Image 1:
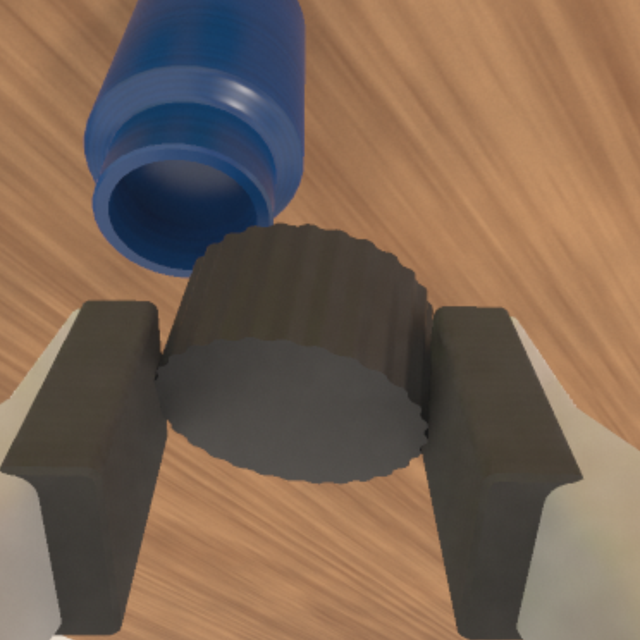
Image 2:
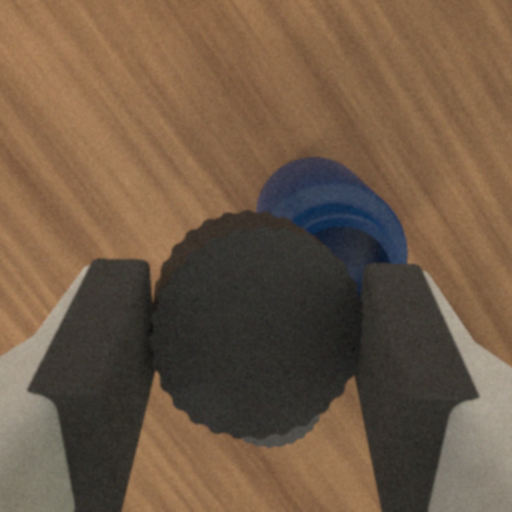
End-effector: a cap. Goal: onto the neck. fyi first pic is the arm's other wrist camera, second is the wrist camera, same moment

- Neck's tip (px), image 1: (183, 218)
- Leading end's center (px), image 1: (309, 308)
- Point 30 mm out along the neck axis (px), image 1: (148, 388)
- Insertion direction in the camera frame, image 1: [0.00, -0.65, 0.76]
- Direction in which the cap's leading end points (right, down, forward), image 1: [0.16, -0.69, 0.71]
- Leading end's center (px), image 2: (246, 300)
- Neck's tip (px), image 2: (339, 278)
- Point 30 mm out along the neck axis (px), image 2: (366, 343)
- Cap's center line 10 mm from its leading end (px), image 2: (254, 319)
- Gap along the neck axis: 16.2 mm
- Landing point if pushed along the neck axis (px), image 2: (248, 271)
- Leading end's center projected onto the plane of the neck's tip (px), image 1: (309, 226)
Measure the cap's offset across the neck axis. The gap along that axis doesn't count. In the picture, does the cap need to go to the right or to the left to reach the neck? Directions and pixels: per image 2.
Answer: It needs to go to the right.
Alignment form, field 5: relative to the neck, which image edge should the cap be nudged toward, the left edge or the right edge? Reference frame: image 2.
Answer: Right edge
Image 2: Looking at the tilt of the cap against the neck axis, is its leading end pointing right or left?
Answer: Left
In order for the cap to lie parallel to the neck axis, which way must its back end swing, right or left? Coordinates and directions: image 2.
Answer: Left
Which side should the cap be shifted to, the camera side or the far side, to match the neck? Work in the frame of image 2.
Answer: The far side, 4.9 mm.
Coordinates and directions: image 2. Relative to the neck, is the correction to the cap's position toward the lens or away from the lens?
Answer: Away from the lens
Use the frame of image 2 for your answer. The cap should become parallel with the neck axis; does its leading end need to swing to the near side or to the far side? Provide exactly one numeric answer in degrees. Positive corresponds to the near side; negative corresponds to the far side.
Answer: +2
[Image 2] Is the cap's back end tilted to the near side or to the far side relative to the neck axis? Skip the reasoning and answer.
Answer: Near side
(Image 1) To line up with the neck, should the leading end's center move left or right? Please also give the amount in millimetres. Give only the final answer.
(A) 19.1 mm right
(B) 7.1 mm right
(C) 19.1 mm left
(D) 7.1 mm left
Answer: C
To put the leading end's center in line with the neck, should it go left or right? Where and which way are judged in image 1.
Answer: Left
